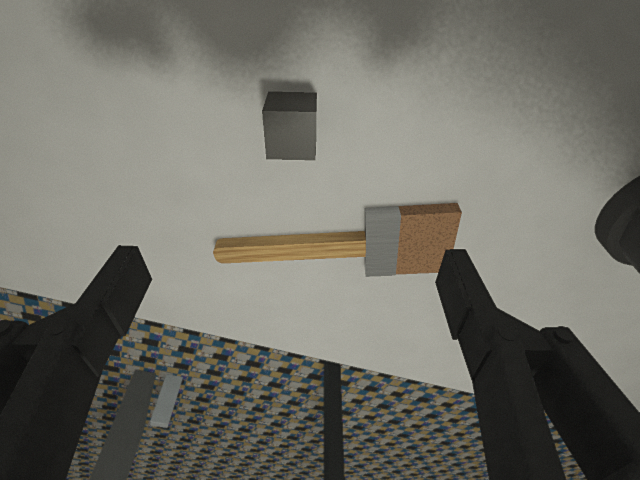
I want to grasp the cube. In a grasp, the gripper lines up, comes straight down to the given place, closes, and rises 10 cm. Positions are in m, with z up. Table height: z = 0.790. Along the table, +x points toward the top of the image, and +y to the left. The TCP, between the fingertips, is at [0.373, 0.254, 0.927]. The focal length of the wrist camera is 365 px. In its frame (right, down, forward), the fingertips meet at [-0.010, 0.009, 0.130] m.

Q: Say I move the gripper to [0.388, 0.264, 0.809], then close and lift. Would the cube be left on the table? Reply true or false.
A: false
